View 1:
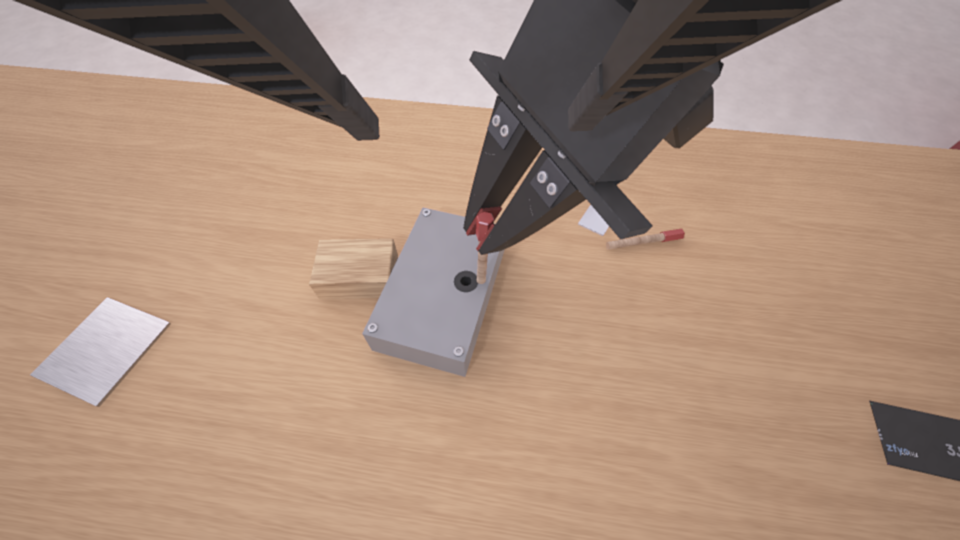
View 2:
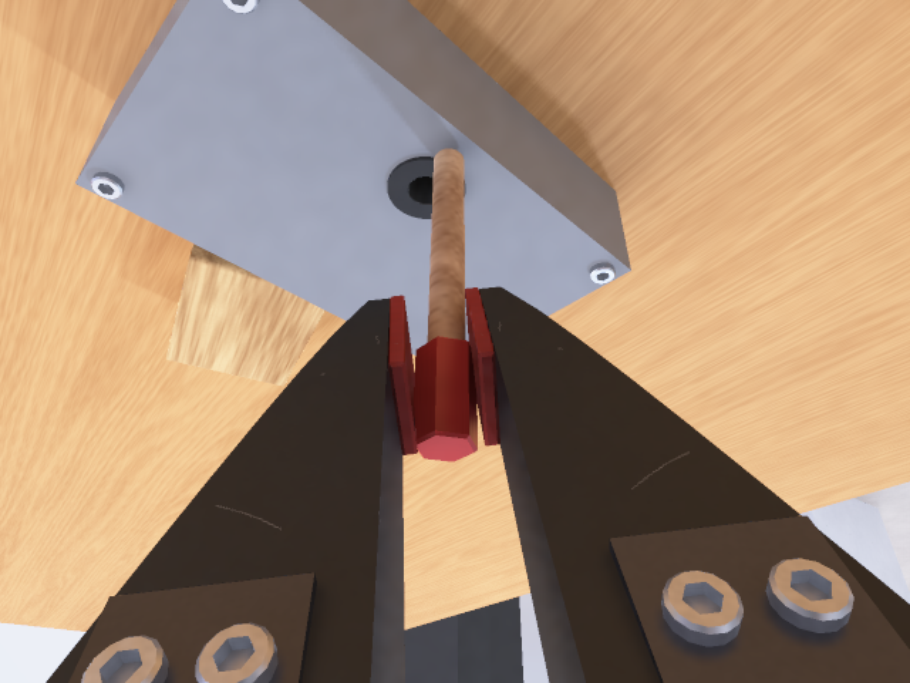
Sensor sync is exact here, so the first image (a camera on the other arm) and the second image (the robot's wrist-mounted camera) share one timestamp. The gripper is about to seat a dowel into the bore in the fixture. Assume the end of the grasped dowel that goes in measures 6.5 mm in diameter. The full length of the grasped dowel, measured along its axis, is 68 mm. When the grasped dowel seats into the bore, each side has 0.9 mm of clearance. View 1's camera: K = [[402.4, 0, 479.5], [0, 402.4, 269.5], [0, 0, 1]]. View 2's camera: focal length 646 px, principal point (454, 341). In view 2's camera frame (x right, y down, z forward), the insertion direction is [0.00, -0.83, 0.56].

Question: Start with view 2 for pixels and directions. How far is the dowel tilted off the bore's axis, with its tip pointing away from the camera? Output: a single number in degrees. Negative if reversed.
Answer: 2
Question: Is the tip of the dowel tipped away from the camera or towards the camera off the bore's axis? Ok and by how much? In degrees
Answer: away, 2°
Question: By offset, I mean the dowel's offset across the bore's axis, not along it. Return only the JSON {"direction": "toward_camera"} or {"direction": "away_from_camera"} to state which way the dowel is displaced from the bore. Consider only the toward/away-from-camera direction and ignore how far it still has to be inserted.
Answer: {"direction": "toward_camera"}
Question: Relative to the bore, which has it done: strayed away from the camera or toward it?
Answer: toward
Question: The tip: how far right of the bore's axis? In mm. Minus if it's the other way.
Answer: 5
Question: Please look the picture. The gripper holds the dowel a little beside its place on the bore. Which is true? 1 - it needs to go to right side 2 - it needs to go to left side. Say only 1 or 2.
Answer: 2
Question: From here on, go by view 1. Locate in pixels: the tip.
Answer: (481, 280)
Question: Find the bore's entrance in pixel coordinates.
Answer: (466, 280)
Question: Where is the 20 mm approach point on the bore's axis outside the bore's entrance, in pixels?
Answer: (465, 265)
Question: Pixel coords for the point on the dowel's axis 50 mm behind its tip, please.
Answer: (484, 237)
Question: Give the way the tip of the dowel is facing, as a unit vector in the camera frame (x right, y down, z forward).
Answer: [-0.03, 0.55, 0.83]
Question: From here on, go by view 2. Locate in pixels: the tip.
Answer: (448, 161)
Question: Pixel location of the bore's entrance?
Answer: (426, 191)
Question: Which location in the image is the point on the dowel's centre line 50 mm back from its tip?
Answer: (446, 351)
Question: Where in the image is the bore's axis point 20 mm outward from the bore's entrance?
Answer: (423, 256)
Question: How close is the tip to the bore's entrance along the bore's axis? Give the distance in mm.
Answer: 1 mm
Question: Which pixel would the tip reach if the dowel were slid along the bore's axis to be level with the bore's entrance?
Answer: (448, 157)
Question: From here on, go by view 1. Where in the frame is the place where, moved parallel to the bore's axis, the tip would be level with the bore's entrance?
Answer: (481, 281)
